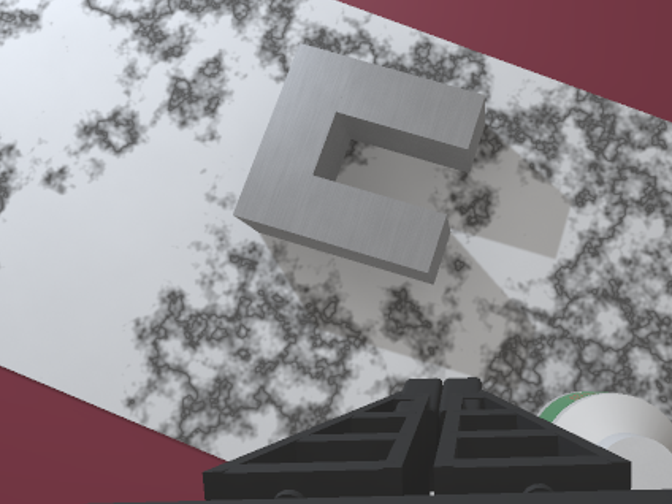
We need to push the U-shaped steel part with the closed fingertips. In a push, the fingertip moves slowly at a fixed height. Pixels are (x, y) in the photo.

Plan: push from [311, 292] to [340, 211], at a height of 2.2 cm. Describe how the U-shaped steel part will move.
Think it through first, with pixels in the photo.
In the photo, it goes mostly up.
The center of mass is at [358, 163]. Projected to the push's height, it's at [356, 159].
The push's line passes through the center of mass.
Pushing up, through the center of mass, slides it with almost no turn.
Answer: It slides along with almost no turn.
